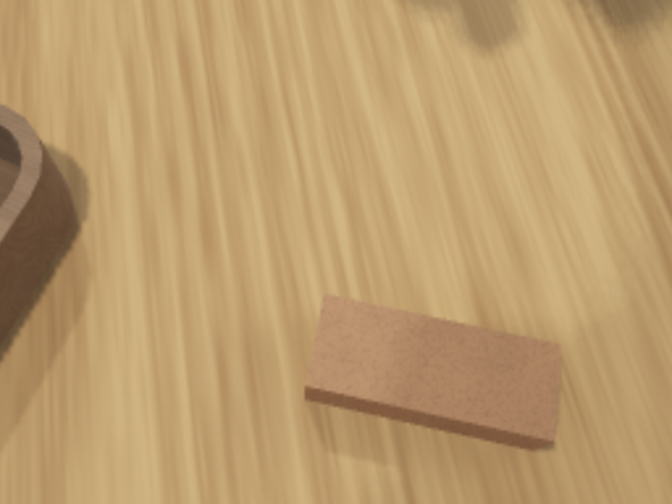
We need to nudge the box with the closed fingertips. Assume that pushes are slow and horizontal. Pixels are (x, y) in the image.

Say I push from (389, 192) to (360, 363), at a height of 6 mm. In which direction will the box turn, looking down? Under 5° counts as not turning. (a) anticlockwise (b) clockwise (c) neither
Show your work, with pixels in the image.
In the image, it goes mostly down.
The center of mass is at (428, 372).
The push's line passes left of the center of mass.
Pushing down, left of the center of mass, turns it counterclockwise.
Answer: a
